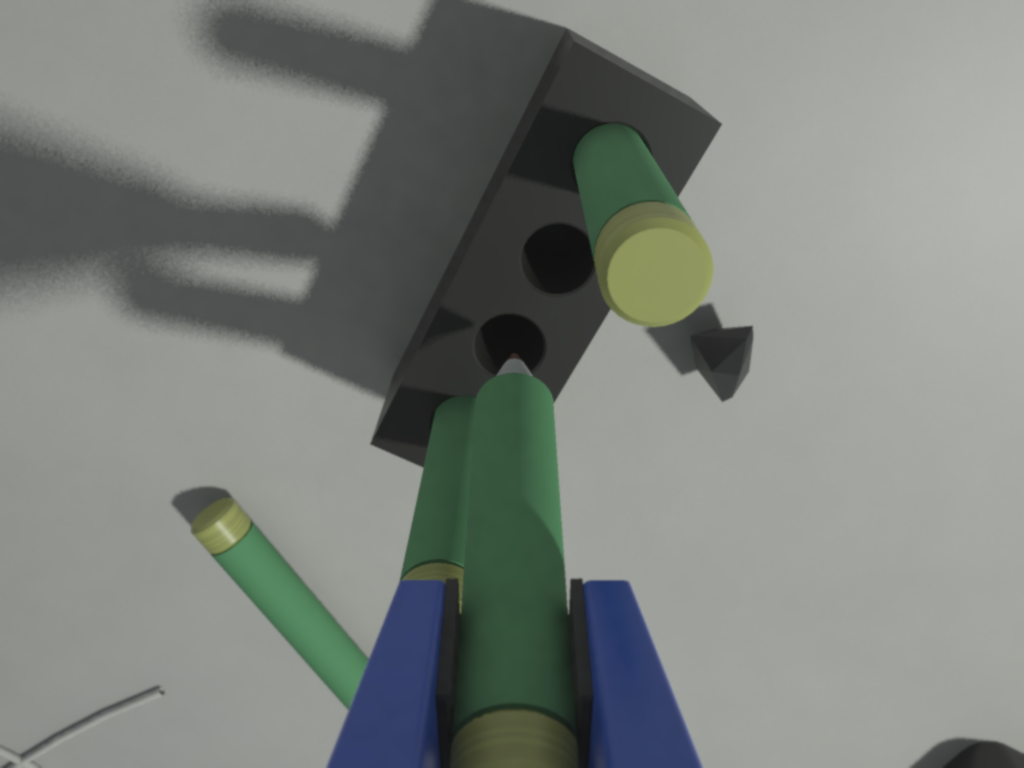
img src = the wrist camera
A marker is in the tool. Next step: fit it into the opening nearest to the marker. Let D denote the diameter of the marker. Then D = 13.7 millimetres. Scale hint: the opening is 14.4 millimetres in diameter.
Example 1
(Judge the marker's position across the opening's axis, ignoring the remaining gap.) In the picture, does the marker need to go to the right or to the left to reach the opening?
It needs to go to the left.
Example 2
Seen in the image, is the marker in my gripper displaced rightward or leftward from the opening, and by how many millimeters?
Rightward, 1.1 mm
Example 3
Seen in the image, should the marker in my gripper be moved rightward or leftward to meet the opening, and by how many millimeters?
Leftward, 1.1 mm
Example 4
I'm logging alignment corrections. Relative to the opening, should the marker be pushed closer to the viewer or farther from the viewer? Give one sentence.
It should be pushed farther from the viewer.
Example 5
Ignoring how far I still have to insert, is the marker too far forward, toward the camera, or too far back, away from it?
It's too far forward.
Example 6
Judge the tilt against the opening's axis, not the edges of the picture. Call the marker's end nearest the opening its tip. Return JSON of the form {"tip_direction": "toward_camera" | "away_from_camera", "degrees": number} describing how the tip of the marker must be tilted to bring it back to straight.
{"tip_direction": "away_from_camera", "degrees": 6}
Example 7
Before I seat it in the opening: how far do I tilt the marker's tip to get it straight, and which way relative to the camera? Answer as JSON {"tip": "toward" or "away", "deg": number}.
{"tip": "away", "deg": 6}
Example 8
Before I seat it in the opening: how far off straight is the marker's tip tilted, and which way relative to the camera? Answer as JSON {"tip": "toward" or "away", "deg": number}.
{"tip": "toward", "deg": 6}
